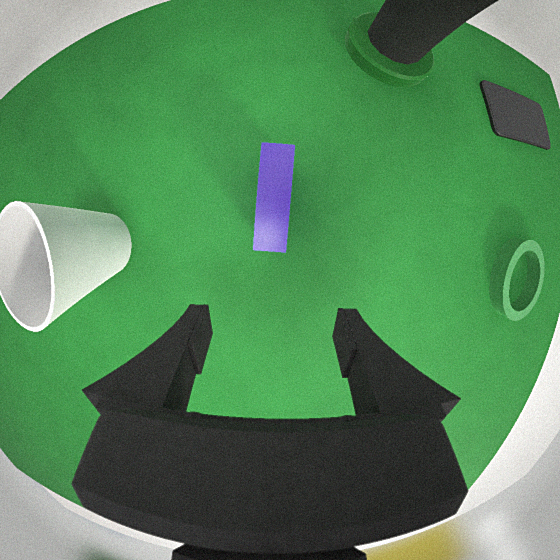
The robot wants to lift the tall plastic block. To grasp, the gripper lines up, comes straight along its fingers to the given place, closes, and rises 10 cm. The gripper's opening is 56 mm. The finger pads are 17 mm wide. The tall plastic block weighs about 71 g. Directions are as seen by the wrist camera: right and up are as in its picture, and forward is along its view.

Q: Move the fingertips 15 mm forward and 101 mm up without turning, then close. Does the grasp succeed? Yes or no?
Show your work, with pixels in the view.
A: Open fingertips: (226, 134) and (323, 137)
Their height above the table: 66 mm
Way in: clear.
The fingers overlap it by 3 mm from their tips.
Width at the pads: 18 mm
Once gripped, the pads press on it head-on.
Weight: about 71 g
Center of mass: (274, 200)
The pads can hold that.
Answer: Yes

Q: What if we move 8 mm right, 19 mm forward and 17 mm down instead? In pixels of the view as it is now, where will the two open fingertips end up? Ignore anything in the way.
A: (236, 346) and (341, 347)

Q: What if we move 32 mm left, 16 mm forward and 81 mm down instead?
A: (178, 438) and (268, 447)

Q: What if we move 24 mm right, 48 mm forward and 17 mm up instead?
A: (268, 281) and (354, 284)

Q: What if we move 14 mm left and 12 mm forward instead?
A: (192, 314) and (302, 318)

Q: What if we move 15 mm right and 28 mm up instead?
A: (242, 257) and (365, 261)

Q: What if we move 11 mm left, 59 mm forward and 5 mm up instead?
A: (219, 297) and (300, 300)

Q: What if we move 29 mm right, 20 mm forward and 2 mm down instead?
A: (276, 318) and (377, 318)

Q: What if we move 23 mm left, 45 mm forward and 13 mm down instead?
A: (196, 326) and (282, 330)
